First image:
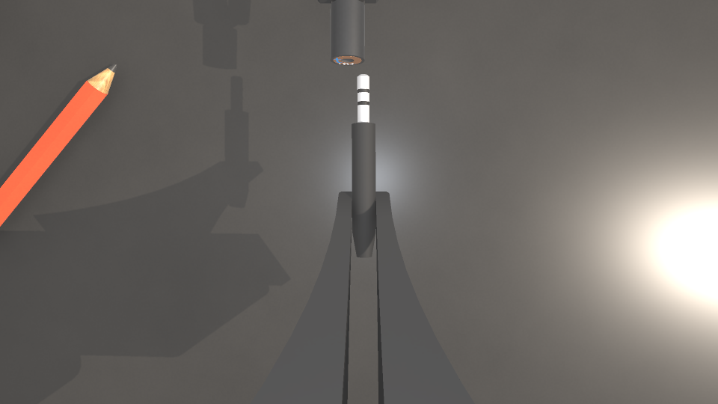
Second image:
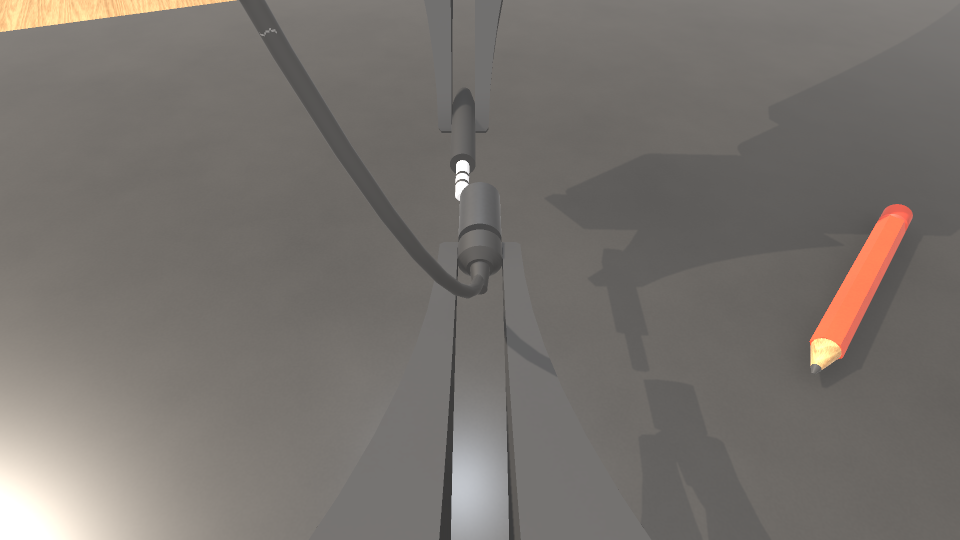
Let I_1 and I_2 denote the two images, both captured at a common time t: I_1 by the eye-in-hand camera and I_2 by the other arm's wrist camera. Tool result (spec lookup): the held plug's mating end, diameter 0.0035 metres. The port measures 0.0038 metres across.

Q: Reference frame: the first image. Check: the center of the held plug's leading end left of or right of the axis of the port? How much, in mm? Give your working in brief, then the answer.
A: Tip at [363, 75], port at [347, 60]
Gap along the axis ≈ 3.5 mm
Pushed straight in, it lands at [363, 62]
Its miss has a component of 15.9 px right
Scale that way ≈ 3.52 px/mm
Offset = 15.9 / 3.52 = 4.5 mm
Answer: 4.5 mm right
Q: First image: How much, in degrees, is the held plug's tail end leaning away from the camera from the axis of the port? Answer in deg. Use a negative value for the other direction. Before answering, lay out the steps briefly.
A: If it were straight, the held plug would be seen about 75° from end-on
It's seen about 75° from end-on
Its tail end leans 75 - 75 = 0°
Answer: 0
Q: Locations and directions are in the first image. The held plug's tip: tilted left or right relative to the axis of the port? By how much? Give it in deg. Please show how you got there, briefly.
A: Tip at [363, 75]
50 mm back along its center line: [364, 248]
If it were straight, that would be at [362, 248]
The difference has a component of 1.8 px right
At about 3.43 px/mm, that's 1.8 / 3.43 = 0.5 mm
Its tail end leans asin(0.5 / 50) = 1° that way, so its tip points left
Answer: 1° left
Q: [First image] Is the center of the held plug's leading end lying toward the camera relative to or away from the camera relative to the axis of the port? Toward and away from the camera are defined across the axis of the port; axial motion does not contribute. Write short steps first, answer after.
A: The first image: tip at [363, 75], port at [347, 60]
The second image: tip at [462, 197], port at [479, 198]
Let g be the gap along the axis, d the offset away from the first image's camera, and s the offset to the right in the first image
s ≈ 4.5 mm
In the first image it looks 4.0 mm out along the axis: 0.96 g + 0.29 d - 0.01 s = 4.0
In the second image it looks 0.3 mm out along the axis: 0.62 g - 0.79 d - 0.02 s = 0.3
Solving: g = 3.5 mm, d = 2.3 mm
Answer: away
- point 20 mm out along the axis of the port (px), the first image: [347, 131]
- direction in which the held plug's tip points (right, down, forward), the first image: [-0.01, -1.00, -0.04]
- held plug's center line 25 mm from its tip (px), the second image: [463, 141]
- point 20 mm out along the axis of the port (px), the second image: [479, 151]
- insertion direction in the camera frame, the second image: [0.00, 0.71, -0.70]
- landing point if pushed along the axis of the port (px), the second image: [461, 205]
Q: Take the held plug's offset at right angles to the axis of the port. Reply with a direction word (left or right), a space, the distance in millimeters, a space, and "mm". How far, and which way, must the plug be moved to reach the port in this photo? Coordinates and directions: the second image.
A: right 4.4 mm
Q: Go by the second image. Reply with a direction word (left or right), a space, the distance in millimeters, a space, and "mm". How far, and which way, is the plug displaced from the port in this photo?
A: left 4.4 mm
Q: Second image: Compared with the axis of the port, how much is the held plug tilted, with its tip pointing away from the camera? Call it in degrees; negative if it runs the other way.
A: 0
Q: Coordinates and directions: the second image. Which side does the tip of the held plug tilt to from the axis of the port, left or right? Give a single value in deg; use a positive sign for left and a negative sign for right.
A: -1
